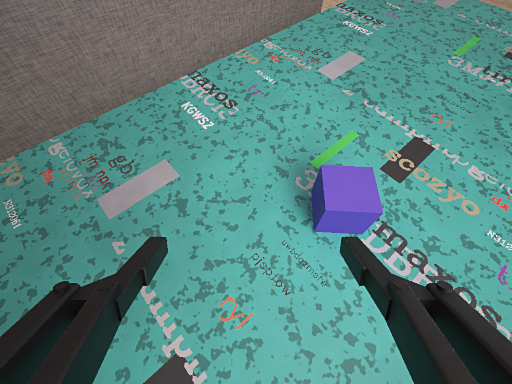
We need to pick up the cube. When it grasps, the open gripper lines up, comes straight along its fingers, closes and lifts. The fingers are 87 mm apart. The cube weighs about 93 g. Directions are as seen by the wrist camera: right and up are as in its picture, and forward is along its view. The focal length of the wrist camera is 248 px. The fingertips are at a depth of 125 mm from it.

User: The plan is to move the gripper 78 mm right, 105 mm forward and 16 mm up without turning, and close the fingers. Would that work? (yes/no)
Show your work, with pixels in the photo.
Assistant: Open fingertips: (292, 203) and (386, 203)
Their height above the table: 27 mm
Way in: clear.
The fingers overlap it by 28 mm from their tips.
Width at the pads: 47 mm
Once gripped, the pads press on it head-on.
Weight: about 93 g
Center of mass: (342, 200)
The pads can hold that.
Answer: yes

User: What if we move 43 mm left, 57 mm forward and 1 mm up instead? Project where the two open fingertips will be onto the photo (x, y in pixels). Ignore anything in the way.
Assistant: (136, 227) and (254, 227)

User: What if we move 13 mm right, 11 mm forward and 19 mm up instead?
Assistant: (199, 205) and (357, 205)

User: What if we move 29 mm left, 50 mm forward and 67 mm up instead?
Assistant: (152, 134) and (275, 135)

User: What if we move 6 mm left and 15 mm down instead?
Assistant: (155, 274) and (327, 274)

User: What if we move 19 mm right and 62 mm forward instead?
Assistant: (221, 226) and (336, 227)

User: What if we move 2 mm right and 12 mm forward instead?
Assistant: (178, 239) and (335, 239)

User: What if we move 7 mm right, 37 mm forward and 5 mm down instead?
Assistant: (198, 239) and (331, 239)

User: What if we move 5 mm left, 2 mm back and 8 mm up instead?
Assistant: (155, 229) and (330, 229)
